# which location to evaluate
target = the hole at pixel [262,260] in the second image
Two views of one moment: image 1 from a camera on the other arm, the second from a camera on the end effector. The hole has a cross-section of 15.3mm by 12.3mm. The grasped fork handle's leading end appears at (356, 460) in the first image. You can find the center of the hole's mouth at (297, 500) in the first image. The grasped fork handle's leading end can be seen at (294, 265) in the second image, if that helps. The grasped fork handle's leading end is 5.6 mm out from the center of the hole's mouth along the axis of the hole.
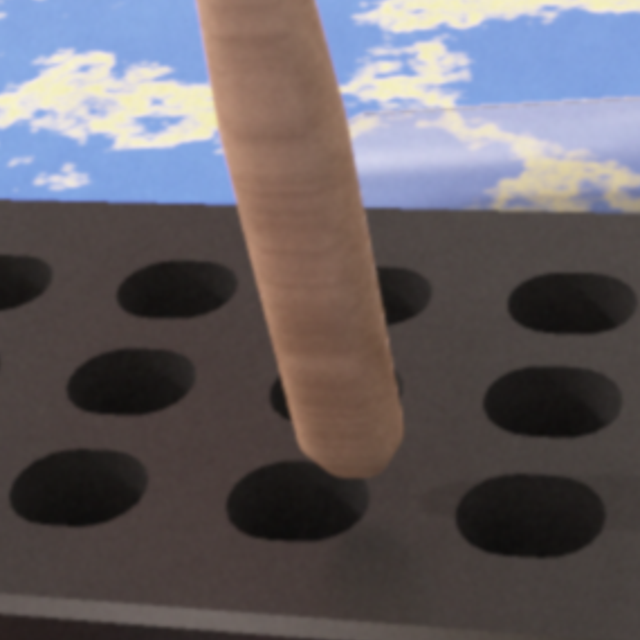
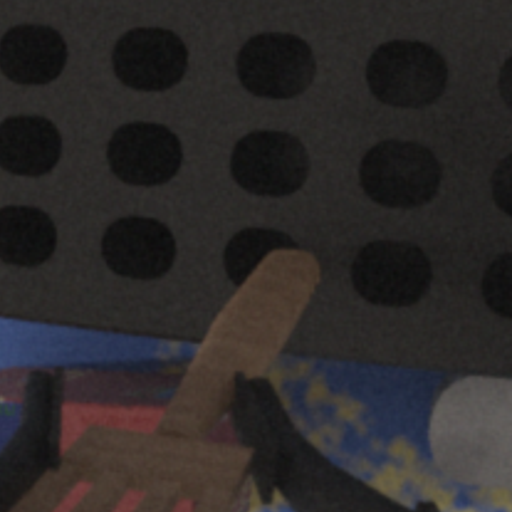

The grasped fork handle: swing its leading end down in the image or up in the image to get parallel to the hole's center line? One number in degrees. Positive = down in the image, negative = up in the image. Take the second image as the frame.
6.6
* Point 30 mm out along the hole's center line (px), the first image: (252, 258)
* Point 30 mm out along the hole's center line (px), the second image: (230, 283)
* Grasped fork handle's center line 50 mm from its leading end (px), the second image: (235, 352)
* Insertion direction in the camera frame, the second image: [0.36, -0.08, 0.93]
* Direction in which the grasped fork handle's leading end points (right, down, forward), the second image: [0.37, -0.19, 0.91]
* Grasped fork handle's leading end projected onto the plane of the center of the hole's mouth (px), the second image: (298, 262)
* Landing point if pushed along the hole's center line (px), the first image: (363, 501)
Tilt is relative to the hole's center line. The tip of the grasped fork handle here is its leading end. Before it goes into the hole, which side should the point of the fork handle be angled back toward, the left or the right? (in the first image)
It should be angled back toward the left.
